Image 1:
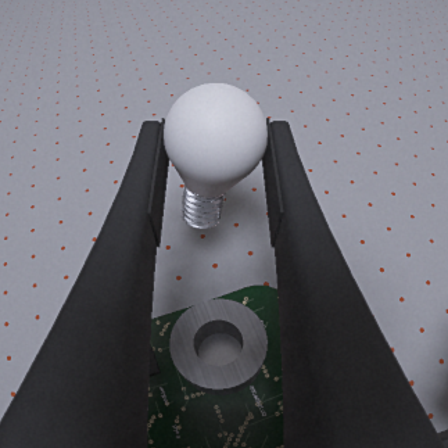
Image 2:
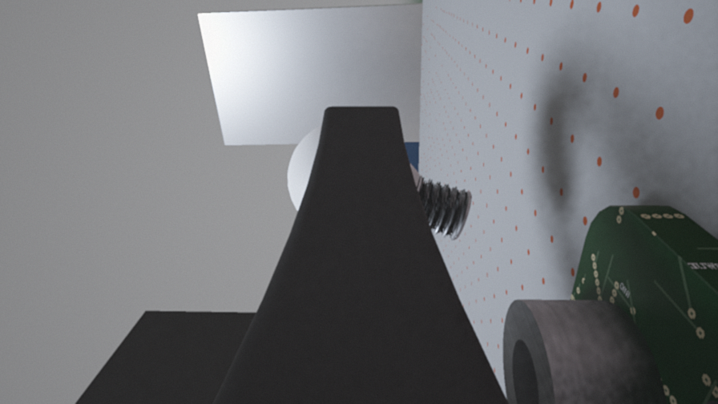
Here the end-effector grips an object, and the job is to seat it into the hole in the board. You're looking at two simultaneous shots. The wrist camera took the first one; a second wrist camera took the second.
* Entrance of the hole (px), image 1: (218, 342)
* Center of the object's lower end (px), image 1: (200, 216)
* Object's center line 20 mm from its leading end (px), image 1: (210, 159)
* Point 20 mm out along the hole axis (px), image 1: (213, 316)
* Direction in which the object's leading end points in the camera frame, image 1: [-0.17, 0.84, 0.51]
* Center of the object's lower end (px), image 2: (462, 216)
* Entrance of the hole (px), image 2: (524, 382)
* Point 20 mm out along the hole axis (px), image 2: (391, 379)
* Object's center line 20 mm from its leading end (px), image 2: (377, 188)
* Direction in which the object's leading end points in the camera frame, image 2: [0.95, 0.31, -0.06]
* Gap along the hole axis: 0.0042 m
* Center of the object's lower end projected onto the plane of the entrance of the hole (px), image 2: (481, 216)
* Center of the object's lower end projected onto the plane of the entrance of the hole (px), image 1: (201, 224)

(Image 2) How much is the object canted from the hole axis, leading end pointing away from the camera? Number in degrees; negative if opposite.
5

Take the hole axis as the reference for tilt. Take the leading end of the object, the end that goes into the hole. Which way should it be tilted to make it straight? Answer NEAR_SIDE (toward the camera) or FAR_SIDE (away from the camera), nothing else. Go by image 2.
NEAR_SIDE

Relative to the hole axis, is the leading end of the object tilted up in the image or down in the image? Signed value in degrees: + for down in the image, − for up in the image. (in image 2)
18

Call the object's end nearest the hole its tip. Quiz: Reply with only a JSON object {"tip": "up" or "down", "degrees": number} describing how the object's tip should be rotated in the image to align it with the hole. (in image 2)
{"tip": "up", "degrees": 18}

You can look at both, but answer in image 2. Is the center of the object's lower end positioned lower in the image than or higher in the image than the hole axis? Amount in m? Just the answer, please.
0.0292 m higher

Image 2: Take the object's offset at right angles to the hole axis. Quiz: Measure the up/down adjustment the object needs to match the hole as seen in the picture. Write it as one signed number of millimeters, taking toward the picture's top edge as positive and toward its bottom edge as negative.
-29.2 mm

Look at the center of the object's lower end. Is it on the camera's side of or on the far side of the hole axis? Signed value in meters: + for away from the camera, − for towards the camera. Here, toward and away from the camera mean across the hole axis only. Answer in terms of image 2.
0.0231

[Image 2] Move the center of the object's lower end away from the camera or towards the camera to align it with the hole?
Towards

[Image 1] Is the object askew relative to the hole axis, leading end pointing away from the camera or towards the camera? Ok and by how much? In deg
11° towards

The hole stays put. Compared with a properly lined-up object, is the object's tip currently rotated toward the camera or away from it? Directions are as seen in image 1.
The tip is rotated 11° toward the camera.
